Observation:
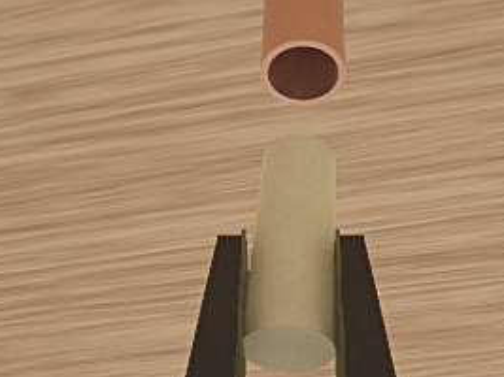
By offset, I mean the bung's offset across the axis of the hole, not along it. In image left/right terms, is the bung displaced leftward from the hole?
Yes
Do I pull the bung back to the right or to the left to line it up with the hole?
right
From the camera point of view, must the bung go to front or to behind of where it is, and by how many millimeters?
To behind, 2 mm
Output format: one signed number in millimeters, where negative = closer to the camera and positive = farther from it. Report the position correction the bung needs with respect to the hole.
2
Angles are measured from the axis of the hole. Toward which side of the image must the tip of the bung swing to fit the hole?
Left
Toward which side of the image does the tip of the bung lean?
Right
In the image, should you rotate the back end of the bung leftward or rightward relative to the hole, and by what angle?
Rightward, 2°
